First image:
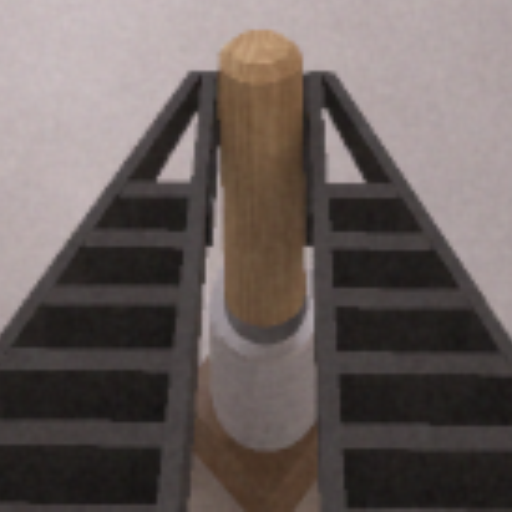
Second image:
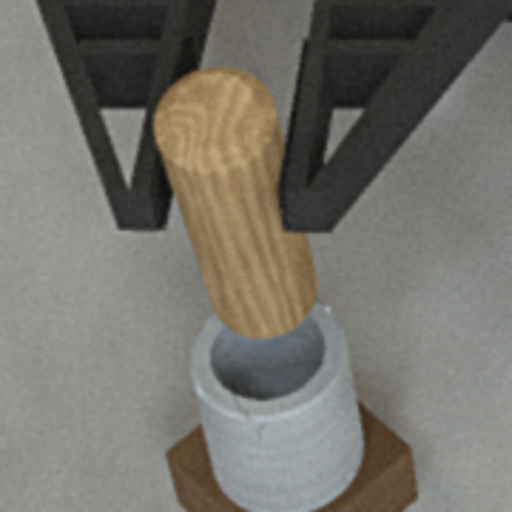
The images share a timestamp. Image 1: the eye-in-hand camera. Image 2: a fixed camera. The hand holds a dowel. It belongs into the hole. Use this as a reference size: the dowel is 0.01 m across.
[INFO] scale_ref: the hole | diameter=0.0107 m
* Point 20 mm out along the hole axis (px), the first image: [264, 182]
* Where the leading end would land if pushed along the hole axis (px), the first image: [265, 326]
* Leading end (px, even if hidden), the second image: [266, 295]
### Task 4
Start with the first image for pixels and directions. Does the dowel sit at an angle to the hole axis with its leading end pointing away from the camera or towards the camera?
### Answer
Towards
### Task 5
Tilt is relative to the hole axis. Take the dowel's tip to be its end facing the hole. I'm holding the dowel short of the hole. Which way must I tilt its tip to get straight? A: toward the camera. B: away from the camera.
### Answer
B
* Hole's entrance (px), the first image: [266, 300]
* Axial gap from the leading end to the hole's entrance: 4.4 mm
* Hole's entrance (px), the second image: [267, 351]
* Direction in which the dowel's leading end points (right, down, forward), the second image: [0.07, 0.59, 0.80]
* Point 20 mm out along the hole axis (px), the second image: [239, 214]
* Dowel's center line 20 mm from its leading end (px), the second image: [235, 191]
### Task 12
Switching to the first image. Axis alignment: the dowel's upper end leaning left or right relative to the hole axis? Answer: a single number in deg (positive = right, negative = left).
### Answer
-1
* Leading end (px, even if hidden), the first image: [265, 300]
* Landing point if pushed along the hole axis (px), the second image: [271, 324]
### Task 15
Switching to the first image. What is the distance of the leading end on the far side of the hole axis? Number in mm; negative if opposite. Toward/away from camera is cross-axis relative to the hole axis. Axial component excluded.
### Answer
-3.1
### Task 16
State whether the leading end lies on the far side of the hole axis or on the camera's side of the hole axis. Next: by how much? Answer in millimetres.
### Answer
3.1 mm to the camera's side
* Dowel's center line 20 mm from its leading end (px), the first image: [262, 151]
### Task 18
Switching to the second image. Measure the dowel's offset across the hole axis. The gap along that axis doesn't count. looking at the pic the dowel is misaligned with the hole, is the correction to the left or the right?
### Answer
to the left
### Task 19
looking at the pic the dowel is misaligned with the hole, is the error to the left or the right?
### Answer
to the right
